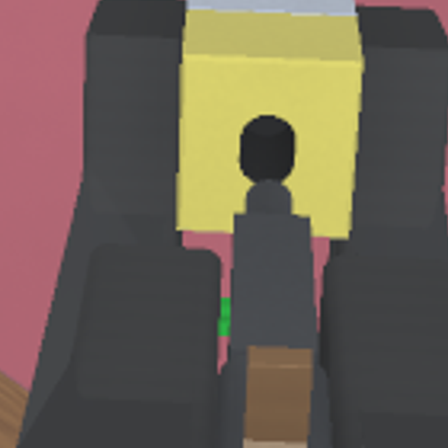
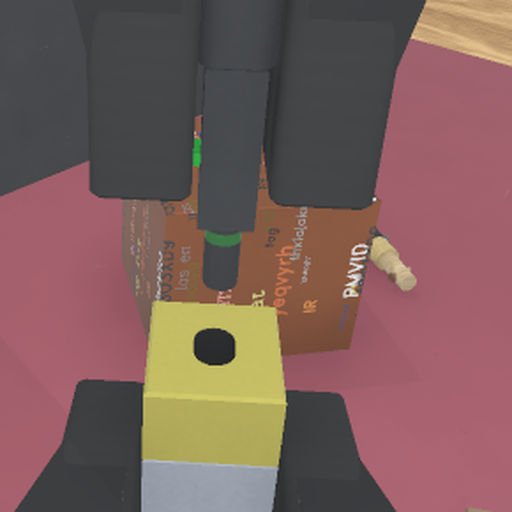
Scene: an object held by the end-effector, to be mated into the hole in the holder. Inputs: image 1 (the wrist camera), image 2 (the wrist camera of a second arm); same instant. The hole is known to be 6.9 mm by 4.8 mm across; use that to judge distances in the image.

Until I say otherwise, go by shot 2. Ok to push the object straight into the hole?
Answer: Yes. It's lined up and straight, so push it straight in.
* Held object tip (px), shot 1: (268, 210)
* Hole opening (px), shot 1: (267, 150)
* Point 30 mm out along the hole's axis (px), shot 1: (269, 359)
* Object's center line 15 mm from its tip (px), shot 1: (269, 317)
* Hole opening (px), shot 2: (214, 346)
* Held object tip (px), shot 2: (219, 276)
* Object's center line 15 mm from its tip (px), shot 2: (228, 156)
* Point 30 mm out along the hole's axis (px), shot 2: (231, 111)
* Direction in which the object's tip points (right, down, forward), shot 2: [-0.02, 0.86, 0.52]
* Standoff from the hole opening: 10.0 mm
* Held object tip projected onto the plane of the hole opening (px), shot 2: (214, 346)
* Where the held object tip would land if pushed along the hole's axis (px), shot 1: (267, 150)
